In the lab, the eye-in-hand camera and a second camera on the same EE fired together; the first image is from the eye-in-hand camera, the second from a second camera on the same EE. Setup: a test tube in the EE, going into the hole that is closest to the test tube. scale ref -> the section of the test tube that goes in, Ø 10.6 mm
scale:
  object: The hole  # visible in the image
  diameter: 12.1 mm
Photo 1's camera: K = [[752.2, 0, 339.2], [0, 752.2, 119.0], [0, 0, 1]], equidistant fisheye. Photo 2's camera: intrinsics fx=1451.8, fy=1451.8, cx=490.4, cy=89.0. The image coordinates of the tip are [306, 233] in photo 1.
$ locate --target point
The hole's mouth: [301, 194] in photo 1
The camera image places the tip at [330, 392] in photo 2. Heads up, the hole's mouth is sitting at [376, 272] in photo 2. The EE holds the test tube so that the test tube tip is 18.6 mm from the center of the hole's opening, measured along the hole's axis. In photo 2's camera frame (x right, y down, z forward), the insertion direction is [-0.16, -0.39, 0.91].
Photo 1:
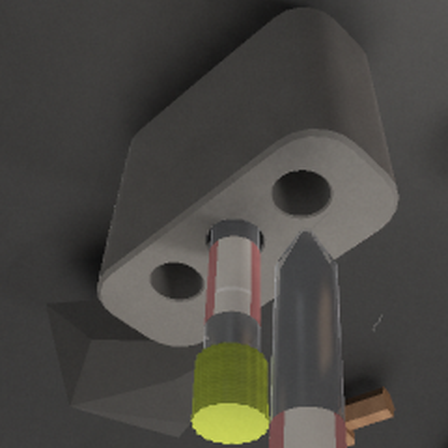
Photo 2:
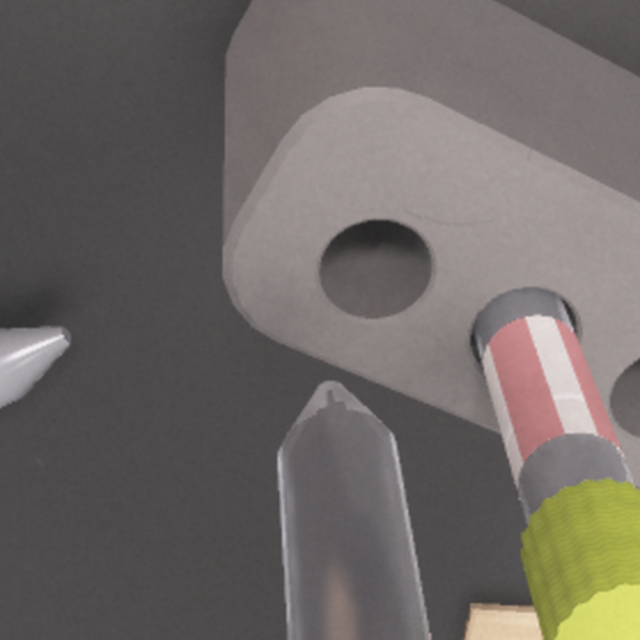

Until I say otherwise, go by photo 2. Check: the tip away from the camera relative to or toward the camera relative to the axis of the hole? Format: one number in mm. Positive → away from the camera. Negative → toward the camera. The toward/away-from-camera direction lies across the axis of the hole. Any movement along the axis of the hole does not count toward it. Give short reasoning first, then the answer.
Photo 2: tip at [330, 392], hole at [376, 272]
Photo 1: tip at [306, 233], hole at [301, 194]
Let g be the gap along the axis, d the offset away from photo 2's camera, and s the offset to the right in photo 2
s ≈ -6.2 mm
In photo 2 it looks 10.3 mm out along the axis: 0.51 g + 0.86 d + 0.03 s = 10.3
In photo 1 it looks 6.9 mm out along the axis: 0.63 g - 0.2 d + 0.75 s = 6.9
Solving: g = 18.7 mm, d = 1.1 mm
So: +1.1
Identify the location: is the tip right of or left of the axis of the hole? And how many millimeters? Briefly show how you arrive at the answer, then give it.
Tip at [330, 392], hole at [376, 272]
Gap along the axis ≈ 18.6 mm
Pushed straight in, it lands at [319, 291]
Its miss has a component of 59.0 px left
Scale that way ≈ 9.49 px/mm
Offset = 59.0 / 9.49 = 6.2 mm
So: 6.2 mm left
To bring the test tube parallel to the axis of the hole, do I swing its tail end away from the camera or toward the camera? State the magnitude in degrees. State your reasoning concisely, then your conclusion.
If it were straight, the test tube would be seen about 35° from end-on
It's seen about 37° from end-on
Its tail end leans 37 - 35 = 2° away from the camera, so its tip points toward the camera
So: 2° toward
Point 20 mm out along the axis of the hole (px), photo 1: [305, 263]
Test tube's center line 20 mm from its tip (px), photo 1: [306, 316]
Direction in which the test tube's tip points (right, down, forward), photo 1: [-0.04, -0.55, 0.83]
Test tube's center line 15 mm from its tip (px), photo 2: [342, 499]
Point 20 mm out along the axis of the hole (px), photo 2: [395, 379]
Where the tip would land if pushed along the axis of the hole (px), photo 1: [301, 170]
